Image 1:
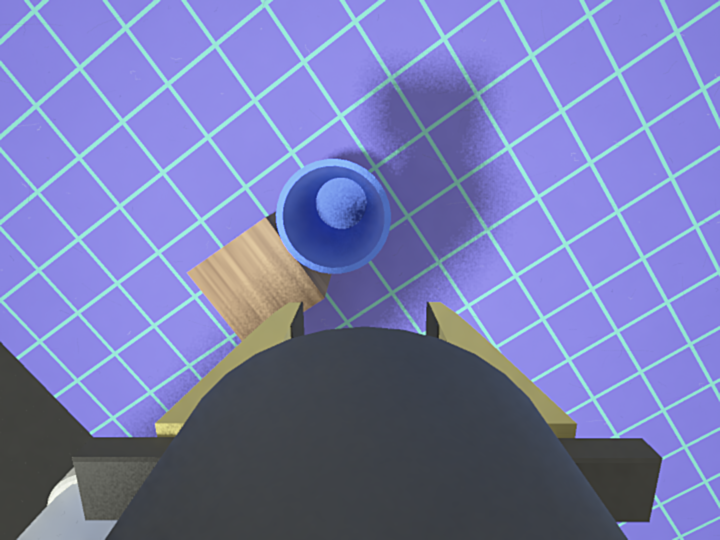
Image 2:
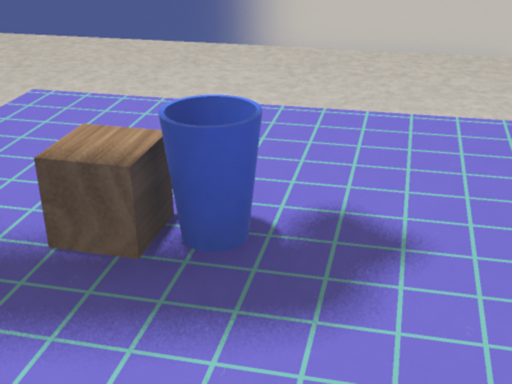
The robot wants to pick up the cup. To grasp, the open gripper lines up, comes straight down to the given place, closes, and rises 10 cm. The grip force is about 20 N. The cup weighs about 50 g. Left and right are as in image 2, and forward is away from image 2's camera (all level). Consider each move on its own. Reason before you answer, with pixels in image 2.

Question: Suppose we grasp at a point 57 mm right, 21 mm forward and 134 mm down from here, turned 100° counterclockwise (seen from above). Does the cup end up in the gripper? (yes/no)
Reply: Open fingertips: [276, 166] and [313, 146]
Their height above the table: 59 mm
Way in: clear.
Between the pads: nothing. They close 7 mm to the side of it.
Answer: no

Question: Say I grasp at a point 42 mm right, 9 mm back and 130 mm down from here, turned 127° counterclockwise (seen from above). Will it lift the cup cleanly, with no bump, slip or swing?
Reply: Open fingertips: [268, 183] and [279, 156]
Their height above the table: 64 mm
Way in: clear.
Between the pads: nothing. They close 7 mm to the side of it.
Answer: No

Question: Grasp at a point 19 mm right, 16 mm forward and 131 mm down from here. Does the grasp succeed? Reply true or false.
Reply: Open fingertips: [214, 145] and [256, 163]
Their height above the table: 63 mm
Way in: clear.
The fingers overlap it by 25 mm from their tips.
Width at the pads: 5 mm
Once gripped, the pads press on it about 5° from head-on.
Weight: about 50 g
Center of mass: [213, 177], 29 mm horizontally from the middle of where it's gripped
The pads can hold that.
Answer: true

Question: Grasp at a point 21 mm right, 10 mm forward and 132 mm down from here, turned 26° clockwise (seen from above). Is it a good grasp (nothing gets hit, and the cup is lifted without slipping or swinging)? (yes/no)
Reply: Open fingertips: [231, 148] and [248, 172]
Their height above the table: 62 mm
Way in: clear.
The fingers overlap it by 26 mm from their tips.
Width at the pads: 13 mm
Once gripped, the pads press on it about 5° from head-on.
Weight: about 50 g
Center of mass: [213, 177], 28 mm horizontally from the middle of where it's gripped
The pads can hold that.
Answer: yes

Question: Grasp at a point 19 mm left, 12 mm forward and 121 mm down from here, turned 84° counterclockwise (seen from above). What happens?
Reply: Open fingertips: [144, 149] and [201, 135]
Their height above the table: 73 mm
Way in: clear.
The fingers overlap it by 16 mm from their tips.
Width at the pads: 5 mm
Once gripped, the pads press on it head-on.
Weight: about 50 g
Center of mass: [213, 177], 29 mm horizontally from the middle of where it's gripped
The pads can hold that.
Answer: It's held firmly, and lifts cleanly.

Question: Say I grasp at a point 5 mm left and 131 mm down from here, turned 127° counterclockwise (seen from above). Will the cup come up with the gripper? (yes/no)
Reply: Open fingertips: [184, 178] and [202, 152]
Their height above the table: 63 mm
Way in: clear.
The fingers overlap it by 25 mm from their tips.
Width at the pads: 8 mm
Once gripped, the pads press on it about 10° from head-on.
Weight: about 50 g
Center of mass: [213, 177], 28 mm horizontally from the middle of where it's gripped
The pads can hold that.
Answer: yes
